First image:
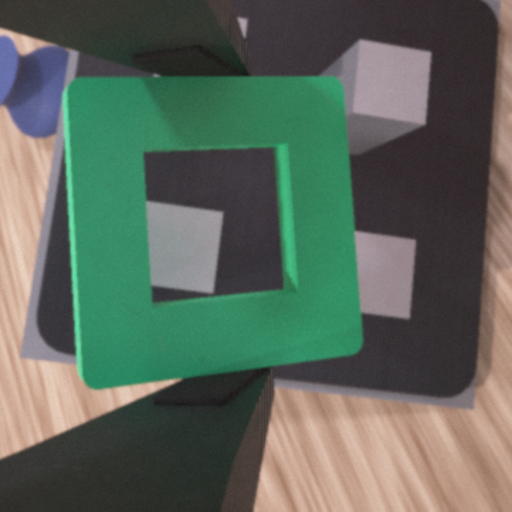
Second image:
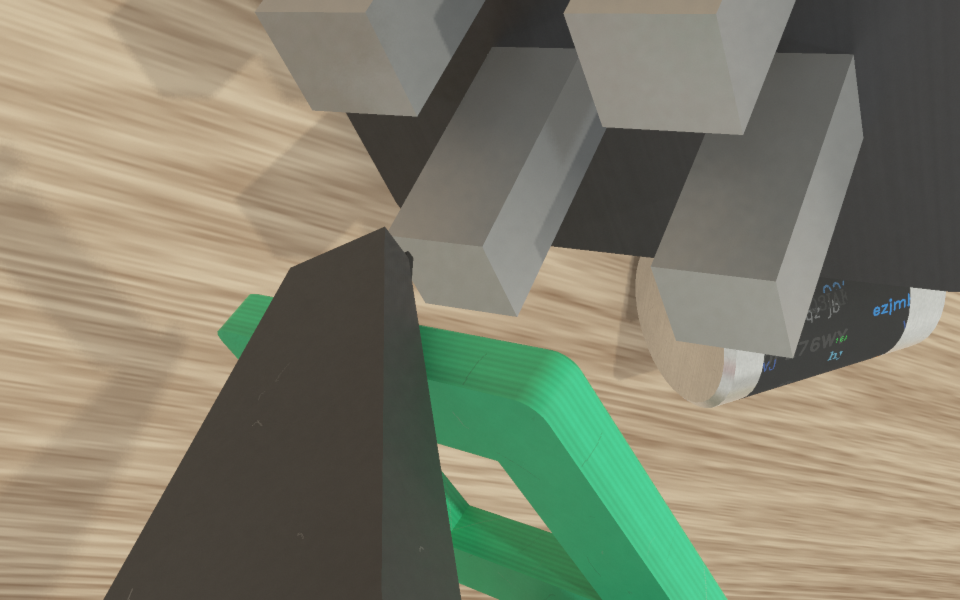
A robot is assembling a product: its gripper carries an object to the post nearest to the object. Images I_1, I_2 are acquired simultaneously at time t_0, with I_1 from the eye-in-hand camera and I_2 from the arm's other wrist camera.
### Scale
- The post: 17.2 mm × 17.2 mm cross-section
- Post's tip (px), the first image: [178, 246]
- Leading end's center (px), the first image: [211, 222]
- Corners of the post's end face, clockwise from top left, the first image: [143, 200], [223, 212], [213, 293], [131, 282]
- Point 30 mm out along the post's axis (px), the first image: [197, 240]
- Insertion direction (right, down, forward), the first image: [-0.15, 0.14, 0.98]
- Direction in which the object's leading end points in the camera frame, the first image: [-0.30, 0.07, 0.95]
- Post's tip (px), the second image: [654, 75]
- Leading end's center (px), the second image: [496, 464]
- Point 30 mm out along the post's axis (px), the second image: [557, 287]
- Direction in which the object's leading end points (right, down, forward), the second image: [0.54, -0.73, 0.43]
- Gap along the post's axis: 0.0492 m
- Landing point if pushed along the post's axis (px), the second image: [665, 86]
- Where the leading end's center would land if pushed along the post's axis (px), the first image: [174, 238]
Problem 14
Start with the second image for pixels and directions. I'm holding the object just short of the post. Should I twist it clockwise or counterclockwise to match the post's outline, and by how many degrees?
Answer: Clockwise, 12 degrees.
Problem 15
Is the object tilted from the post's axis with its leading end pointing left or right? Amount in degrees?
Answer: Right, 10°
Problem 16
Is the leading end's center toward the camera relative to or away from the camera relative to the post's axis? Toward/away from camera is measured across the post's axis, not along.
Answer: Away
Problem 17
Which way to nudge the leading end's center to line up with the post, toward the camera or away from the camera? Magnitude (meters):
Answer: Toward, 0.0009 m
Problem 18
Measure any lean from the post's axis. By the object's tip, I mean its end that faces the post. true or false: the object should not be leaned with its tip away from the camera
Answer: false
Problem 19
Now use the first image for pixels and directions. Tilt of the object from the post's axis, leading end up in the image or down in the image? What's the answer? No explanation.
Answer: Up
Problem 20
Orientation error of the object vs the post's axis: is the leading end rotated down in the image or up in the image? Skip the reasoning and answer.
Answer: Up
